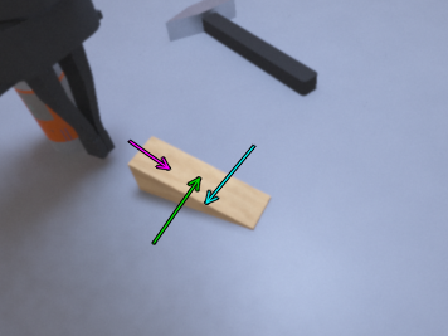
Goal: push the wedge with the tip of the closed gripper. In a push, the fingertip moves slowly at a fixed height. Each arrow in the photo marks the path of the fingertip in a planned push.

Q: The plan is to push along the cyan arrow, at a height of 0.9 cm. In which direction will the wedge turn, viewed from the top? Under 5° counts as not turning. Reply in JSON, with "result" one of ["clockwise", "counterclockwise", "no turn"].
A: {"result": "clockwise"}
